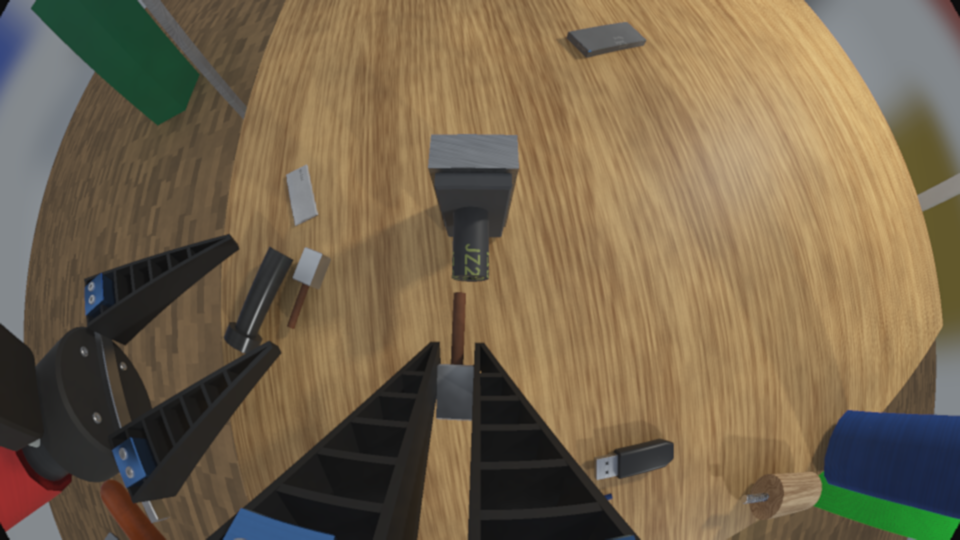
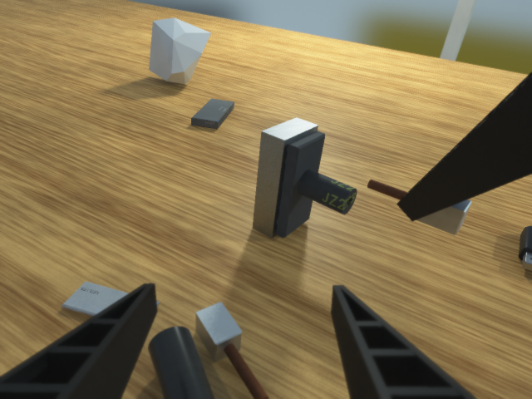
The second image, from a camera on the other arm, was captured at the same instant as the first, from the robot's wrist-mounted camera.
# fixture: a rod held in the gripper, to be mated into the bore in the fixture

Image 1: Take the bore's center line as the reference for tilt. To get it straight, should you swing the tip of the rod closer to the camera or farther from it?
closer
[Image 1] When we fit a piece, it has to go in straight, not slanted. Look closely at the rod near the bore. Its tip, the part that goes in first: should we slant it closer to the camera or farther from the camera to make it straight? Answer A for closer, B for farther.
A
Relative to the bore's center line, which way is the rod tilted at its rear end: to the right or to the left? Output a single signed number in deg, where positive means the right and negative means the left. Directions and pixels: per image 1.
-1
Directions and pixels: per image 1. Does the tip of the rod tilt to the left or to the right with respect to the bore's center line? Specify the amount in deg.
Right, 1°
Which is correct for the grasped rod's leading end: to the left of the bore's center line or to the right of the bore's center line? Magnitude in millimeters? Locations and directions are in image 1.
Left, 4 mm
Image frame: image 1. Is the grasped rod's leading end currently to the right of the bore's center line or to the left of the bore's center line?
Left
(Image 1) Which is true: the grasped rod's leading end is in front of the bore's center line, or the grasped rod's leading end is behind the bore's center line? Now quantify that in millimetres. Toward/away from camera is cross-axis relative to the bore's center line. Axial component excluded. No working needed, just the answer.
In front, 16 mm
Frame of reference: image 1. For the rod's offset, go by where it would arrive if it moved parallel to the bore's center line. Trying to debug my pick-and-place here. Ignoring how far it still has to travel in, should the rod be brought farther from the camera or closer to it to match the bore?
Farther
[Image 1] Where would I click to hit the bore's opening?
(470,278)
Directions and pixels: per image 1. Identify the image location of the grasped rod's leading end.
(459,293)
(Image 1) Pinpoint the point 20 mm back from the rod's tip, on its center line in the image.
(457,350)
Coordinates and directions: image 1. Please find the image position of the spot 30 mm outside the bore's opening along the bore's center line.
(469,353)
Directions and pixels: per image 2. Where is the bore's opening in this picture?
(349,201)
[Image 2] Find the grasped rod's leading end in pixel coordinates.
(369,183)
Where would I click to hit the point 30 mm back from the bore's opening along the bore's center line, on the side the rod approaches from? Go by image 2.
(405,225)
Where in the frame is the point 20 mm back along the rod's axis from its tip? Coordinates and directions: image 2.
(409,198)
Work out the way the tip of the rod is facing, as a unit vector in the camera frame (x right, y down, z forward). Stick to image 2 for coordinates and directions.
[-0.78, -0.37, 0.51]
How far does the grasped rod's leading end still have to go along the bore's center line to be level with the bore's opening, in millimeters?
8 mm
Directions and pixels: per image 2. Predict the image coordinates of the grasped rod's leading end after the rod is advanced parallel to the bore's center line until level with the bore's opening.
(353,177)
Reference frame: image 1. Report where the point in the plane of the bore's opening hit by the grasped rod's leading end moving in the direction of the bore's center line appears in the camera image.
(460,269)
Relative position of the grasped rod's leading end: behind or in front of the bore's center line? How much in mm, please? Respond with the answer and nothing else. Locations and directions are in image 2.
In front, 11 mm
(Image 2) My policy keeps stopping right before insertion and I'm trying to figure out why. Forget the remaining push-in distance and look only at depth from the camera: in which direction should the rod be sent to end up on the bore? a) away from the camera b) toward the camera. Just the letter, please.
a
